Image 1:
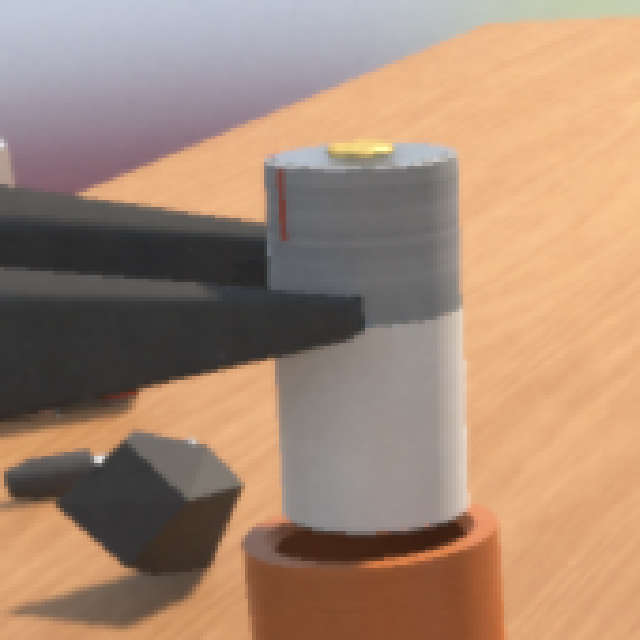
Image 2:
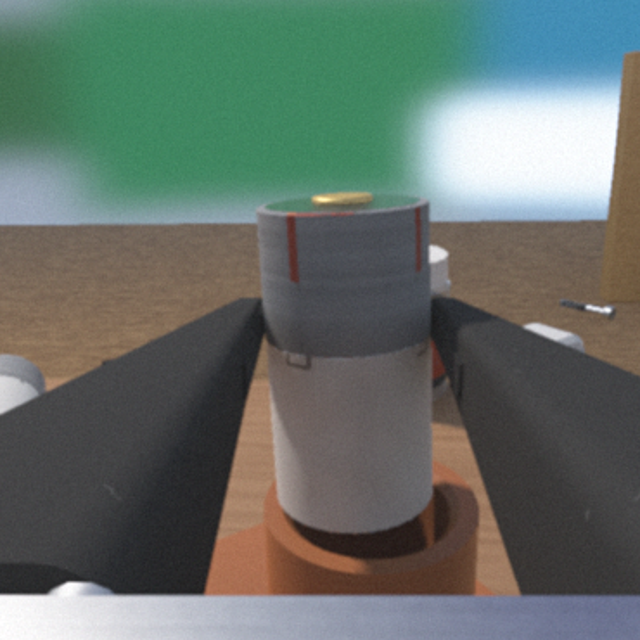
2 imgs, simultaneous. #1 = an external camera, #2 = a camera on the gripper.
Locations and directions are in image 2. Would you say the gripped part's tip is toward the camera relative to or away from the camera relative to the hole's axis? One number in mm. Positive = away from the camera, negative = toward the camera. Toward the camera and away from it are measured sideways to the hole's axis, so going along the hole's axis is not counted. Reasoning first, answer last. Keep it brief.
Image 2: tip at (354, 488), hole at (370, 500)
Image 1: tip at (375, 510), hole at (369, 531)
Let g be the gap along the axis, d the offset away from image 2's camera, and s the offset to the right in image 2
s ≈ -3.4 mm
In image 2 it looks 2.5 mm out along the axis: 0.83 g + 0.56 d + 0.01 s = 2.5
In image 1 it looks 1.4 mm across the axis (right is positive): 0.93 d - 0.36 s = 1.4
Solving: g = 2.9 mm, d = 0.2 mm
So: 0.2
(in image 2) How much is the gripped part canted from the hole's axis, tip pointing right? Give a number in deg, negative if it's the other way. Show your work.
Tip at (354, 488)
50 mm back along its center line: (344, 258)
If it were straight, that would be at (352, 260)
The difference has a component of 8.0 px left
At about 5.15 px/mm, that's 8.0 / 5.15 = 1.6 mm
Its upper end leans asin(1.6 / 50) = 2° that way, so its tip points right
So: 2
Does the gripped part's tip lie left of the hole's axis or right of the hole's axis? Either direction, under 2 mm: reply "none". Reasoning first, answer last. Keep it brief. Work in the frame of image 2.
Tip at (354, 488), hole at (370, 500)
Gap along the axis ≈ 2.9 mm
Pushed straight in, it lands at (354, 500)
Its miss has a component of 15.7 px left
Scale that way ≈ 4.66 px/mm
Offset = 15.7 / 4.66 = 3.4 mm
So: left
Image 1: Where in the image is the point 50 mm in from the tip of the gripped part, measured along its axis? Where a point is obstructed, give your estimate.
(363, 221)
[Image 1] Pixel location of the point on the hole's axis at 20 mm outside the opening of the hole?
(359, 419)
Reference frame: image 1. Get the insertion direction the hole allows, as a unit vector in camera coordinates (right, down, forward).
[0.08, 0.90, 0.43]
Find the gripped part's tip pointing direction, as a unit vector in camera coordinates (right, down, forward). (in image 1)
[0.04, 0.91, 0.42]
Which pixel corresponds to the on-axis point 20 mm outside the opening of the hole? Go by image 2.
(370, 416)
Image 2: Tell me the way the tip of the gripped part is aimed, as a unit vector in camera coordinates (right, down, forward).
[0.05, 0.97, 0.24]
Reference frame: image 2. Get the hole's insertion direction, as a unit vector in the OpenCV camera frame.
[0.02, 0.96, 0.28]
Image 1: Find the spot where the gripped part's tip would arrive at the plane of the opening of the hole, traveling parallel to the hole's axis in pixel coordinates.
(377, 525)
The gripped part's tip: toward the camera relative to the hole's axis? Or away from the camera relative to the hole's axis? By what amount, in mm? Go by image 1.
away, 3.1 mm
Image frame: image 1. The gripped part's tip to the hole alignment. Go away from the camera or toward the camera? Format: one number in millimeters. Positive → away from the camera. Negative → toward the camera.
-3.1
